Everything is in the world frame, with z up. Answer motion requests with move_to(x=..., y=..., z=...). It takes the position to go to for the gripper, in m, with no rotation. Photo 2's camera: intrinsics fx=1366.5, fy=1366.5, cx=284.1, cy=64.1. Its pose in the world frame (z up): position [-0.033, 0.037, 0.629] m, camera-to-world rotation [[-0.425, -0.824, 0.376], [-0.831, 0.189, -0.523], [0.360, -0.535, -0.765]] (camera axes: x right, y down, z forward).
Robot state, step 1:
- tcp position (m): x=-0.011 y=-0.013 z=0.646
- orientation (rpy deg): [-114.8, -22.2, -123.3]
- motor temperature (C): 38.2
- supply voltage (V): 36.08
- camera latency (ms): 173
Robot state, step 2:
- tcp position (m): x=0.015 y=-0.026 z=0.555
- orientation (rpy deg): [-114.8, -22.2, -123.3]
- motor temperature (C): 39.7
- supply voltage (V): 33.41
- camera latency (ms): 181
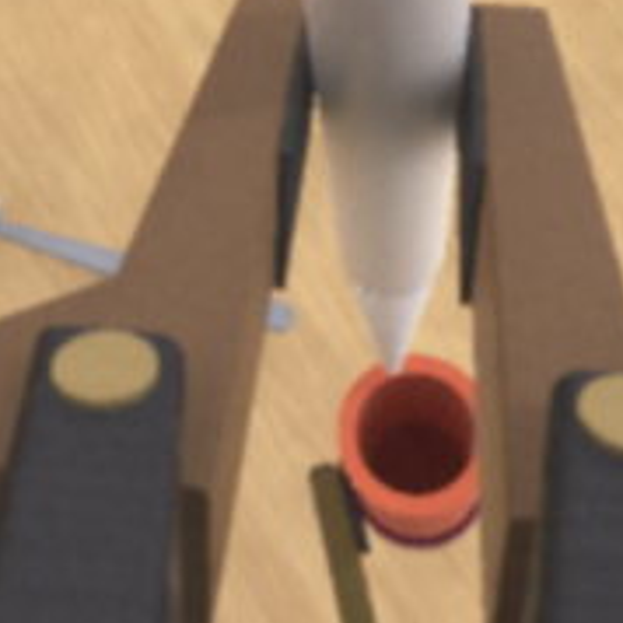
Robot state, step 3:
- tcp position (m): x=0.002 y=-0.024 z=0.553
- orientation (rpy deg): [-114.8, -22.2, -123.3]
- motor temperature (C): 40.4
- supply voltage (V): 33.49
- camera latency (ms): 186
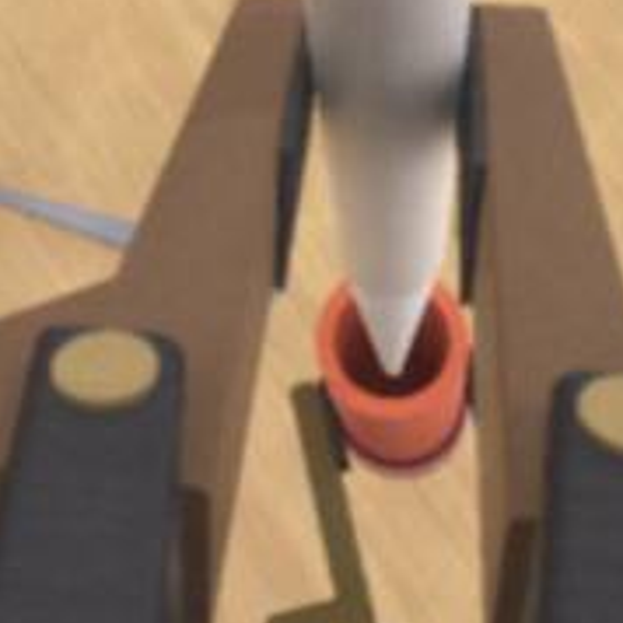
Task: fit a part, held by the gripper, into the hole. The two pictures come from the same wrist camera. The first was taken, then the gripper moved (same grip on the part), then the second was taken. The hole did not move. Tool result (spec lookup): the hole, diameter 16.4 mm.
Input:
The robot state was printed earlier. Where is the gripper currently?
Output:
x=0.002 y=-0.024 z=0.553
